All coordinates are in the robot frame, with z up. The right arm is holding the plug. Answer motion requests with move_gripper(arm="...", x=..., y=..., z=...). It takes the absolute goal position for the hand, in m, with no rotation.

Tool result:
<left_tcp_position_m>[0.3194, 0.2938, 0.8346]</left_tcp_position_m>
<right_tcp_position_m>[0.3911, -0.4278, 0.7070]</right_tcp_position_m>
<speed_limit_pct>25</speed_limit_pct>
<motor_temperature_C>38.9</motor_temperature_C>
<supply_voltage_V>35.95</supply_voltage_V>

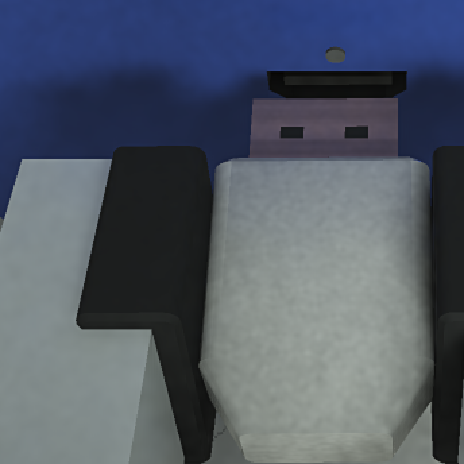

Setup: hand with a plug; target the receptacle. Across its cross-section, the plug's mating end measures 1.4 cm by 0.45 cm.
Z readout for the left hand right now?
0.8346 m
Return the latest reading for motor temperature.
38.9 C
